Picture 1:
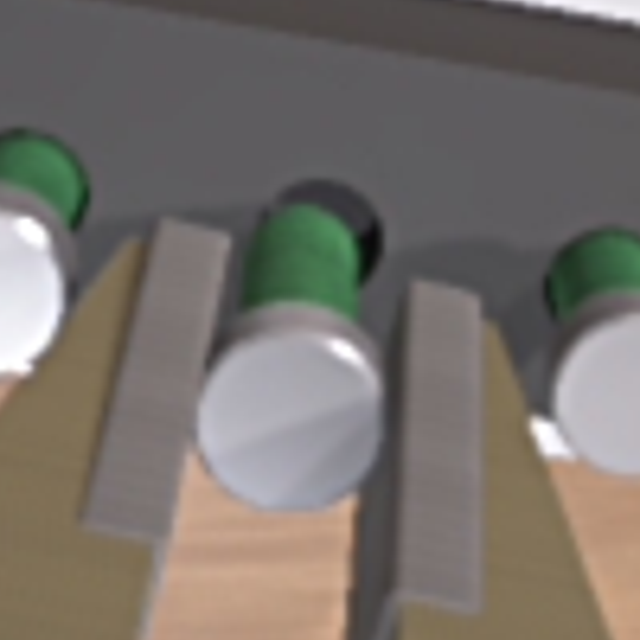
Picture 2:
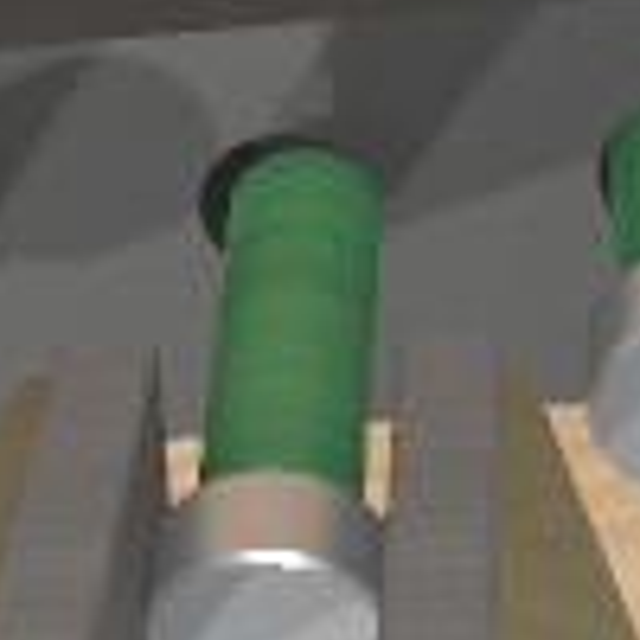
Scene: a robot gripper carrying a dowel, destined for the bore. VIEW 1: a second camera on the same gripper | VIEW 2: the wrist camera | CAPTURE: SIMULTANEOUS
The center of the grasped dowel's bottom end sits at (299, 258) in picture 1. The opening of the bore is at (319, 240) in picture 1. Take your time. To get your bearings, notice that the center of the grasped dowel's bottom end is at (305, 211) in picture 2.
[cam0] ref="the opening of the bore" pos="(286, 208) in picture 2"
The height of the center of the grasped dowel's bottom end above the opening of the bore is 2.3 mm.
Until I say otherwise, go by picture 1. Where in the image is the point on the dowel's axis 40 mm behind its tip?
(289, 419)
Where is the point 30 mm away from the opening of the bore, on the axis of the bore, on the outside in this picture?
(311, 365)
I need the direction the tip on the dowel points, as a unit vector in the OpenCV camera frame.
[-0.10, -0.27, 0.96]
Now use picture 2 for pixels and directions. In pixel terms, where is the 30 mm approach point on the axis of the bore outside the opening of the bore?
(256, 493)
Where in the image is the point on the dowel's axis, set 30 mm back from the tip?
(279, 517)
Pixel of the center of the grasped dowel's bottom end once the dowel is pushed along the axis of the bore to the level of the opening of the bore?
(307, 191)
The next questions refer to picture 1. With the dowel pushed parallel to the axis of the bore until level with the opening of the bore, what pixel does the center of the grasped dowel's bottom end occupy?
(300, 249)
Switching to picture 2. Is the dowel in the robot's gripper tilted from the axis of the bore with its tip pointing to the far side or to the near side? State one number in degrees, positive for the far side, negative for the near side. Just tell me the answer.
-2
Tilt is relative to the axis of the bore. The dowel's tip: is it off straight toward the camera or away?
Toward, by 2°.
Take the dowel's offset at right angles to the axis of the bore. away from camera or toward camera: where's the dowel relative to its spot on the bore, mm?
toward camera, 1.5 mm
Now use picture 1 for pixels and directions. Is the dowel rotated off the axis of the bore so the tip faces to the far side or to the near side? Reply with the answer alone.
Far side
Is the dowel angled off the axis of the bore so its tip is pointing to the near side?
No
